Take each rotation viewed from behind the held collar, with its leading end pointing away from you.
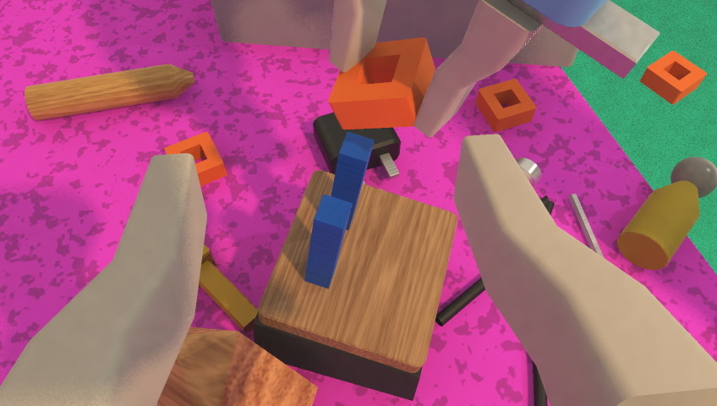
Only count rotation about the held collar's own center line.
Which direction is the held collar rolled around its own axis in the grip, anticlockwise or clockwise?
Anticlockwise

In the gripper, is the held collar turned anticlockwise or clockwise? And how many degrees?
28° anticlockwise
